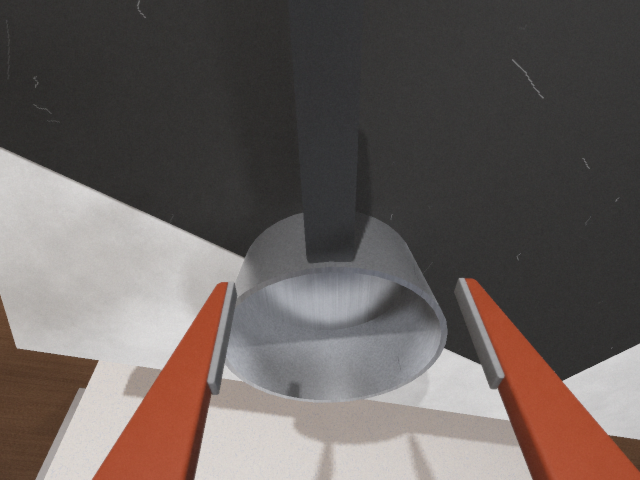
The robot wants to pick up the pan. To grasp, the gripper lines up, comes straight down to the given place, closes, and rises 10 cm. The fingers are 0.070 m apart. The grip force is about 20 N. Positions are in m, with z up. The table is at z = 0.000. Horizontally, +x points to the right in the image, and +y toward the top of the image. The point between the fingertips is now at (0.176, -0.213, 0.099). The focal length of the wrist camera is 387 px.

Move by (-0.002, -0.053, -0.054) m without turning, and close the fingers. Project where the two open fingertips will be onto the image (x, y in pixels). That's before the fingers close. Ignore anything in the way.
(261, 278) and (397, 276)

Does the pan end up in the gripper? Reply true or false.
false
